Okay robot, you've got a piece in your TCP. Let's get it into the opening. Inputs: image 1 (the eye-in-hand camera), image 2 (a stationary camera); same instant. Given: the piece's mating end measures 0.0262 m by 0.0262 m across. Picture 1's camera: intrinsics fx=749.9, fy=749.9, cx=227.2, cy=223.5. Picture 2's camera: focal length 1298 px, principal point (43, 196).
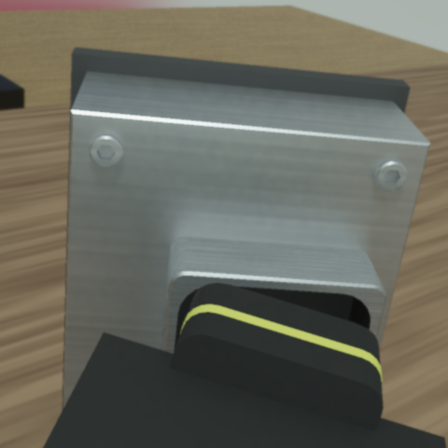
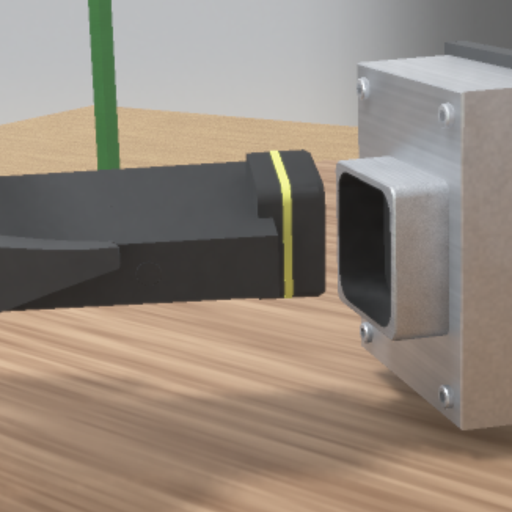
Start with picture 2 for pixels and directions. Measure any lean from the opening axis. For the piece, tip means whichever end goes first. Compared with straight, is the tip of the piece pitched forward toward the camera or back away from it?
The tip is pitched forward toward the camera.
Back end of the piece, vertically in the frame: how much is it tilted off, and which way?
3°, up
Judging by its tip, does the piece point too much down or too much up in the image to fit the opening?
down
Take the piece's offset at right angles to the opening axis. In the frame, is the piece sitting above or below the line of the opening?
Above
